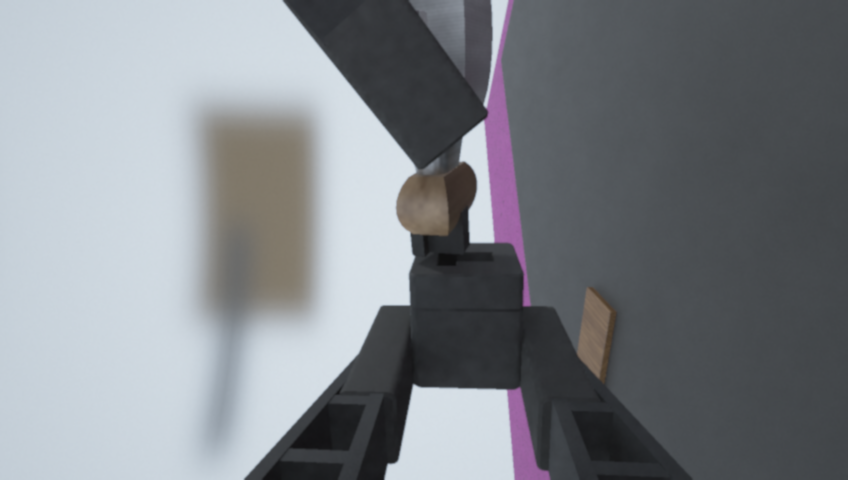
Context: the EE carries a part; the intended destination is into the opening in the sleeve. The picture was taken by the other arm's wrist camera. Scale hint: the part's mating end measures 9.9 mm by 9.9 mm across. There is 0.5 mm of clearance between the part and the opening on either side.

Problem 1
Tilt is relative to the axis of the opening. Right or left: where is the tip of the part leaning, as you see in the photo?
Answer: right
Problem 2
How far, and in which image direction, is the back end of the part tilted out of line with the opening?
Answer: 2° to the left
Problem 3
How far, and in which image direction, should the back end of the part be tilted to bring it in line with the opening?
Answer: 2° to the right
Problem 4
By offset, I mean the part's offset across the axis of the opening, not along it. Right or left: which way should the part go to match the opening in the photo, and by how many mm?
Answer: Right, 4 mm
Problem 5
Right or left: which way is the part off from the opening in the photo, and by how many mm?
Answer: Left, 4 mm
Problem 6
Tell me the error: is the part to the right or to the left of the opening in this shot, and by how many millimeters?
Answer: To the left, 4 millimeters
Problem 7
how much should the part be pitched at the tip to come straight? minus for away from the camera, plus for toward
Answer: +5°
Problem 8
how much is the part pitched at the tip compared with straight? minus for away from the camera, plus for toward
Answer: -5°
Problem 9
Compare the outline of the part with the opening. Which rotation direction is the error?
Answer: Clockwise
